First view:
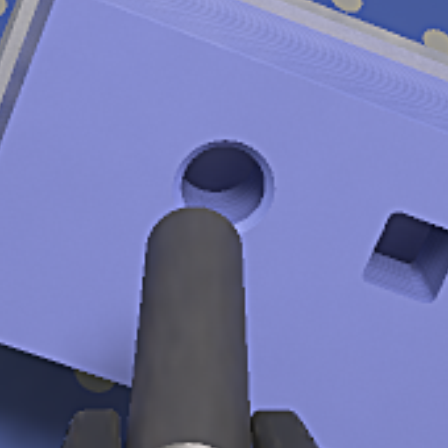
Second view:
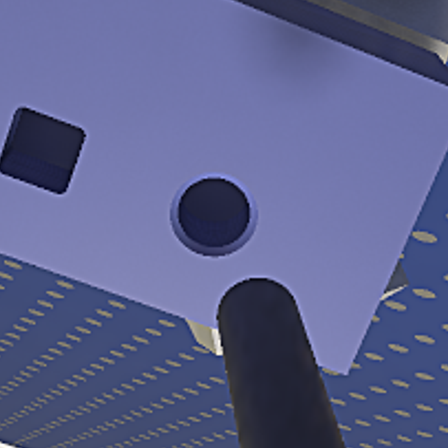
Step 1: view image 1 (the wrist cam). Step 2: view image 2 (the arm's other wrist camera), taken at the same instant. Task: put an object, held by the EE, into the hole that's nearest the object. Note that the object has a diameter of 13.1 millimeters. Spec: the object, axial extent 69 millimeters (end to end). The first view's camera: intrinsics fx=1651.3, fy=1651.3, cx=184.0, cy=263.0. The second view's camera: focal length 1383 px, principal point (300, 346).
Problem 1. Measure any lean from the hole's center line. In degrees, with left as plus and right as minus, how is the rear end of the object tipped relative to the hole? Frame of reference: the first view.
+4°
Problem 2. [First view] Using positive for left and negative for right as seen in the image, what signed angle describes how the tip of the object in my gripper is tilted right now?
-4°
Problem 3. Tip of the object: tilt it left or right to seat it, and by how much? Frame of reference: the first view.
Left by 4°
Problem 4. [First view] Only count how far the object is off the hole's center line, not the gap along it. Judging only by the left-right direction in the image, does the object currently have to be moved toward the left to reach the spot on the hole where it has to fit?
No
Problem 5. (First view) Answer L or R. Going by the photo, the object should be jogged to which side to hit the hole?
R
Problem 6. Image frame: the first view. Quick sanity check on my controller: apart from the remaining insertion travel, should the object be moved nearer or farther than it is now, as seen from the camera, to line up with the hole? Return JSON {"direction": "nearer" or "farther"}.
{"direction": "farther"}
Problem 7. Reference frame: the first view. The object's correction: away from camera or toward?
Away from the camera.
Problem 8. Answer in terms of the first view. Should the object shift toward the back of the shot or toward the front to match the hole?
Toward the back
